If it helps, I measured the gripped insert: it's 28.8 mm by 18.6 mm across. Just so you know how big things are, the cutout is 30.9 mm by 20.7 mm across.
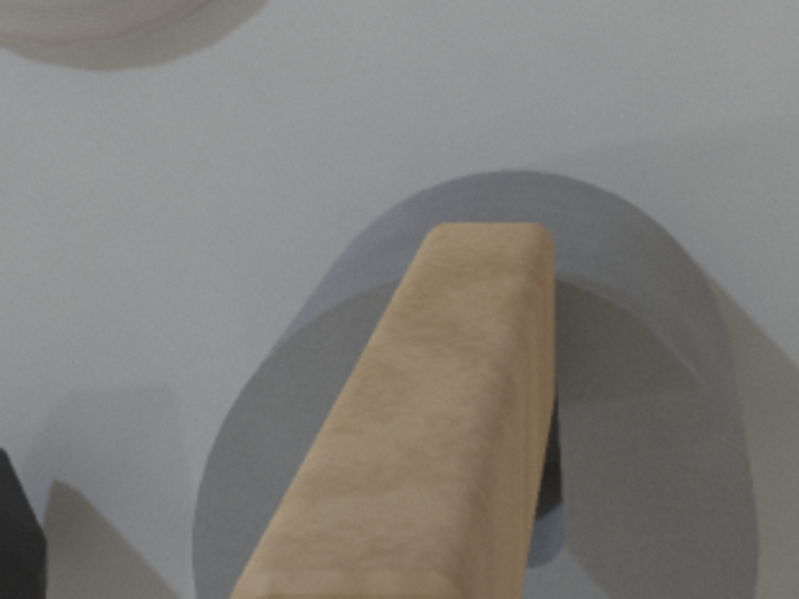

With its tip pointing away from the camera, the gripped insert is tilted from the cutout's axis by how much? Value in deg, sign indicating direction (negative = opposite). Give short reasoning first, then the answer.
Tip at (489, 320)
50 mm back along its center line: (444, 460)
If it were straight, that would be at (444, 460)
The difference has a component of 0.0 px nearer to the camera
At about 8.93 px/mm, that's 0.0 / 8.93 = 0.0 mm
Its back end leans asin(0.0 / 50) = 0° that way
Answer: 0
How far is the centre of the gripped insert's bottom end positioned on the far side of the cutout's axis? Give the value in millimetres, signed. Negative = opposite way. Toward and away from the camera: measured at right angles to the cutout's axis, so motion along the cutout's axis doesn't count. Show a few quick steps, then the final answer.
Tip at (489, 320), cutout at (489, 464)
Gap along the axis ≈ 3.1 mm
Pushed straight in, it lands at (491, 313)
Its miss has a component of 145.4 px nearer to the camera
Scale that way ≈ 6.88 px/mm
Offset = 145.4 / 6.88 = 21.1 mm
Answer: -21.1
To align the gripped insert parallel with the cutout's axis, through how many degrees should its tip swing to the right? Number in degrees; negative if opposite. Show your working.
Tip at (489, 320)
50 mm back along its center line: (444, 460)
If it were straight, that would be at (444, 460)
The difference has a component of 0.0 px to the left
At about 8.98 px/mm, that's 0.0 / 8.98 = 0.0 mm
Its back end leans asin(0.0 / 50) = 0° that way
Answer: 0
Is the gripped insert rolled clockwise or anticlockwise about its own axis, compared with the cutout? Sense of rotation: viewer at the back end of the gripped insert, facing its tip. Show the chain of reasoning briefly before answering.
Across its tip, its midline runs from (432, 320) to (546, 320)
Matched to the cutout, that would run from (432, 323) to (546, 317)
So it's rolled about 3° clockwise
Answer: clockwise
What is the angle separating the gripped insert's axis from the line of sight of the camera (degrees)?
18
